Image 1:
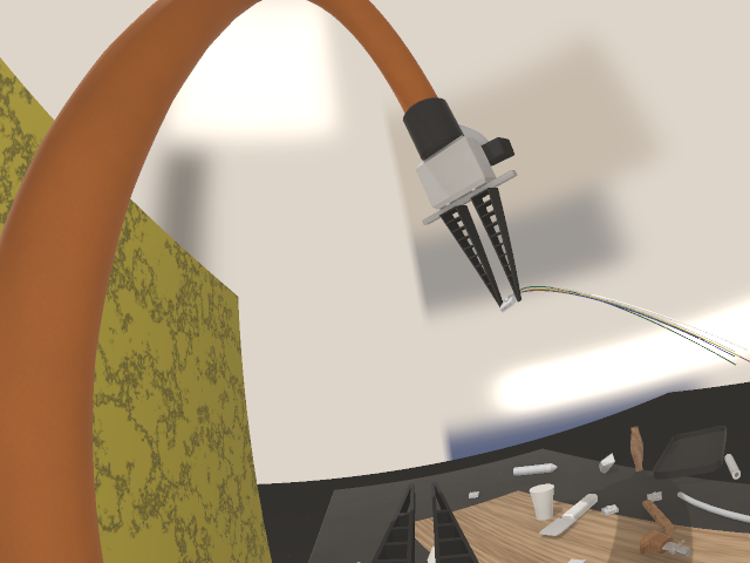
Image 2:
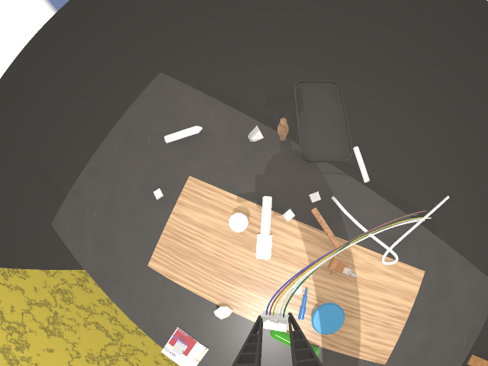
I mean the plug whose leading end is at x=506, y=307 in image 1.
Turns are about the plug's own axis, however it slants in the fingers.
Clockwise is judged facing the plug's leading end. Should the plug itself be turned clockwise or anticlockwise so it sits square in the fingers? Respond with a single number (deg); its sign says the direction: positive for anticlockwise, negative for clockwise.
-16
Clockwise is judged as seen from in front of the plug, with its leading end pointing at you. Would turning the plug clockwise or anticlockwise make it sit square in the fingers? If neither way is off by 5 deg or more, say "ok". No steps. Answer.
clockwise
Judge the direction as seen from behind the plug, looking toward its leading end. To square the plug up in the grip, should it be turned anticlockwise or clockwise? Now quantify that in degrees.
16 deg anticlockwise
